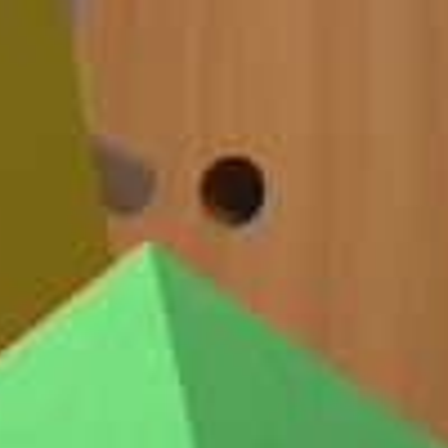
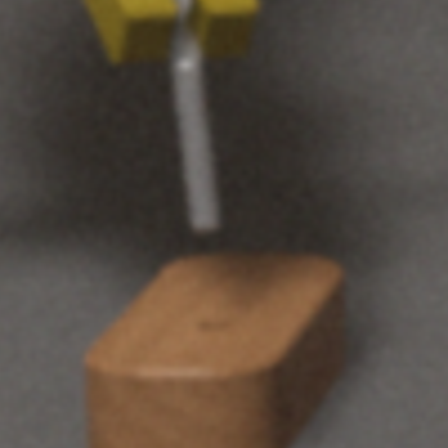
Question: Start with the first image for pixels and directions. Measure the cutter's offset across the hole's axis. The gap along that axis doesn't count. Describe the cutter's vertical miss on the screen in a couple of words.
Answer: Too far down
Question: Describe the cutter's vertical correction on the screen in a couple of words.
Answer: Move it up
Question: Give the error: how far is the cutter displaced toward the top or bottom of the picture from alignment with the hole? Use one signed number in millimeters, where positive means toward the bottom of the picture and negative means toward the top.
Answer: +1.6 mm
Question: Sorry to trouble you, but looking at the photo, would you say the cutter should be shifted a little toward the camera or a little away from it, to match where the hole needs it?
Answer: away
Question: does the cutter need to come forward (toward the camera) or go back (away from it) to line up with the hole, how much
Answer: back, 1.8 mm
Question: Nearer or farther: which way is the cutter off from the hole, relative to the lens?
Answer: Nearer
